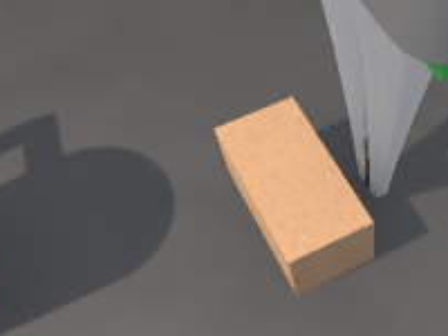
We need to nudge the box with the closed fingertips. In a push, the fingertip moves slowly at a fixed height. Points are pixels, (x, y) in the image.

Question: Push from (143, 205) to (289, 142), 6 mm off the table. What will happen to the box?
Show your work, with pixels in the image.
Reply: In the image, it goes mostly right.
The center of mass is at (294, 194). Projected to the push's height, it's at (296, 205).
The push's line passes above the center of mass.
Pushing right, above the center of mass, turns it clockwise.
Answer: It slides, and turns clockwise by about 40° (seen from above).
